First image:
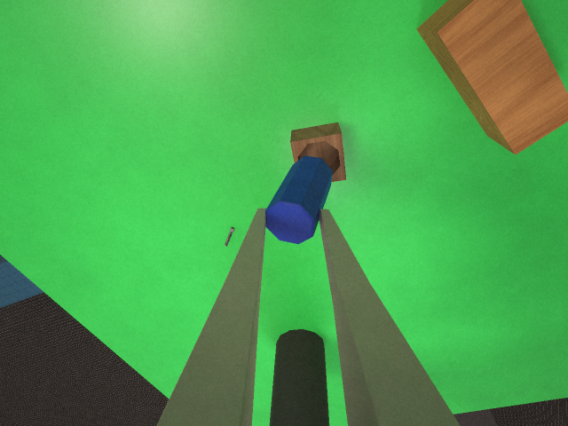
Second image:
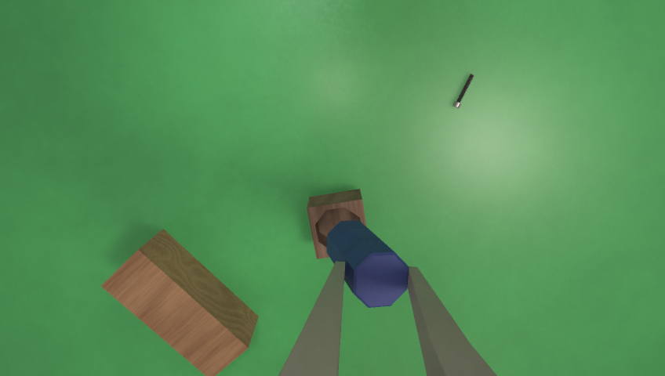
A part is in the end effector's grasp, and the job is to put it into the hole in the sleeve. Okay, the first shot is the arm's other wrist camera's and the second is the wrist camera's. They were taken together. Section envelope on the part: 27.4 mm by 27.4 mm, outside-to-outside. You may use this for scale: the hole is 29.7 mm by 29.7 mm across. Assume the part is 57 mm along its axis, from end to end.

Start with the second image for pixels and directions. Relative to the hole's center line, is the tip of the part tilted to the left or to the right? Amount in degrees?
left, 14°
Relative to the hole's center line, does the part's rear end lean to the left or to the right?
right
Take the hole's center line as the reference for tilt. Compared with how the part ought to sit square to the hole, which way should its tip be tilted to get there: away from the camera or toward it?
Toward it
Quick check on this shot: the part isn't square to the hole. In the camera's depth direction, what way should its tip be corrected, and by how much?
Toward the camera, 3°
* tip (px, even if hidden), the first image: (312, 174)
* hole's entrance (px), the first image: (319, 161)
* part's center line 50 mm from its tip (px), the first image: (292, 216)
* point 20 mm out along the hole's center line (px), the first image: (320, 173)
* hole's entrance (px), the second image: (338, 229)
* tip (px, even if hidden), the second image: (348, 241)
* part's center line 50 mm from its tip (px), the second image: (376, 274)
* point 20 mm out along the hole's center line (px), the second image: (339, 241)
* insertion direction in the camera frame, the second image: [0.02, -0.25, 0.97]
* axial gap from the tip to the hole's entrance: 21.1 mm
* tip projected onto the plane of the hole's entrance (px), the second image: (347, 229)
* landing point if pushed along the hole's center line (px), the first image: (311, 161)
